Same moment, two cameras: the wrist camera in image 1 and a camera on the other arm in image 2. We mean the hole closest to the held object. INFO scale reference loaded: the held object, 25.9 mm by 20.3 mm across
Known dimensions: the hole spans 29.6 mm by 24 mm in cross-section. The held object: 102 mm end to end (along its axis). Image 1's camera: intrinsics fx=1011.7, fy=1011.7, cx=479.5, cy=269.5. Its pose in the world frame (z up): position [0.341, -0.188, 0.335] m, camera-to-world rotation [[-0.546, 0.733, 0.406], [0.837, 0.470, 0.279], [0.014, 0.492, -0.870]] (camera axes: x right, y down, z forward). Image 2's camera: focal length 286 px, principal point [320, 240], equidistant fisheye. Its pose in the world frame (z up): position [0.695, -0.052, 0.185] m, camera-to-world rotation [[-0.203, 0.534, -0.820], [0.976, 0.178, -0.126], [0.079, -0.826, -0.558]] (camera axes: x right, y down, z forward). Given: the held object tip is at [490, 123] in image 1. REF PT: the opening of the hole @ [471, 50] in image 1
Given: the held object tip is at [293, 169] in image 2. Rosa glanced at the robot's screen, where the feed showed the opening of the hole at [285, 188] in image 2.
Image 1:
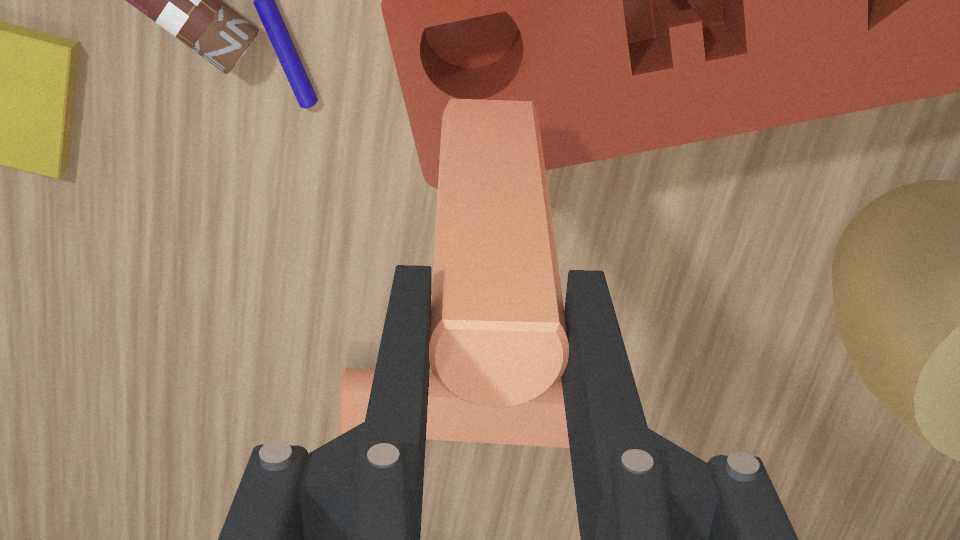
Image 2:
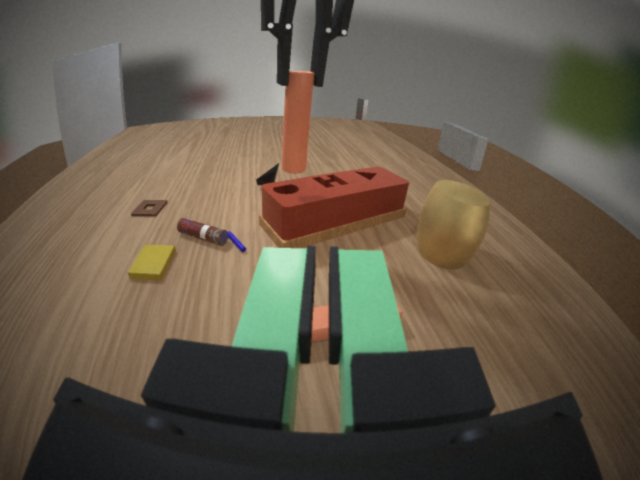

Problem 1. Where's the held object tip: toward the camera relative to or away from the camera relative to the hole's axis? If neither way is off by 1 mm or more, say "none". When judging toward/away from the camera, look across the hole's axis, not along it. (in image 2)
toward
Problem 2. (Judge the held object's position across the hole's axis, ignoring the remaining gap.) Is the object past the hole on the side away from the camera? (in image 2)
No
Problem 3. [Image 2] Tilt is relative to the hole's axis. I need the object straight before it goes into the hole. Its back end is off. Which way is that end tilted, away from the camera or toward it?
Toward the camera.
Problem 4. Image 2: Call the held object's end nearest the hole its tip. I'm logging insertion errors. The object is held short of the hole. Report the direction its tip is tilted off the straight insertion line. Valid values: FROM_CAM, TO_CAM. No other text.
FROM_CAM
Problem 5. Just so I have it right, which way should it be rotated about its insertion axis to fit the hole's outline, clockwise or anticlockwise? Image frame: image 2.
Anticlockwise
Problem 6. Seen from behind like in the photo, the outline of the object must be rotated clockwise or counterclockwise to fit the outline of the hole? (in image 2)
counterclockwise
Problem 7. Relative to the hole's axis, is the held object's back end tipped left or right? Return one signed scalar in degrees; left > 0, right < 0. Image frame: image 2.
-1
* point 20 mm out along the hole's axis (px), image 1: [472, 73]
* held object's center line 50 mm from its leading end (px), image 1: [493, 217]
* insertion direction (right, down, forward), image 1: [-0.01, -0.49, 0.87]
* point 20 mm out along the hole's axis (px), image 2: [286, 172]
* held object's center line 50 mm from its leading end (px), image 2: [296, 123]
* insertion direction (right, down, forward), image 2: [-0.08, 0.83, 0.56]
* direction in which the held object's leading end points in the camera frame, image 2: [-0.09, 0.79, 0.60]
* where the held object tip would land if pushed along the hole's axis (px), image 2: [292, 192]
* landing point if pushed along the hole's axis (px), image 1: [488, 89]
